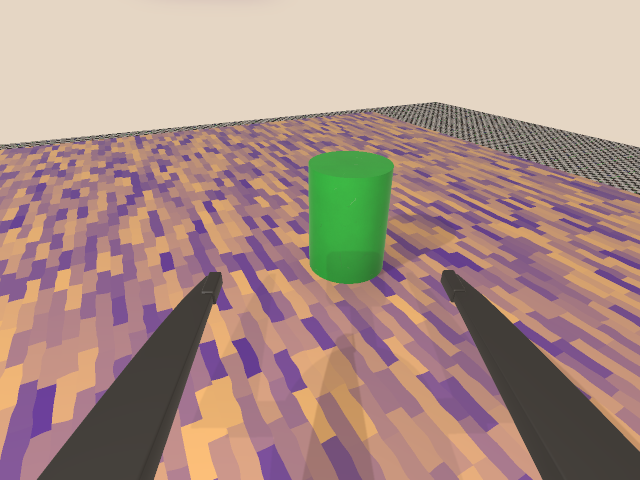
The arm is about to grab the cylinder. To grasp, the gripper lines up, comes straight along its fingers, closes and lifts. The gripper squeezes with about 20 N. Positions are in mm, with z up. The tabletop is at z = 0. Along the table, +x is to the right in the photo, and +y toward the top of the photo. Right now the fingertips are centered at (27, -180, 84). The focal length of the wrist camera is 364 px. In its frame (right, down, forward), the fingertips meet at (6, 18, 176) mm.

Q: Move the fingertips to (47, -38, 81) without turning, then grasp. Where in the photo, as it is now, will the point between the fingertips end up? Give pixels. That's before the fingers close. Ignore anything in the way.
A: (351, 177)

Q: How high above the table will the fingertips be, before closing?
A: 81 mm

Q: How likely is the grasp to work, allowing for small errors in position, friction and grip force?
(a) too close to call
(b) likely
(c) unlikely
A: b
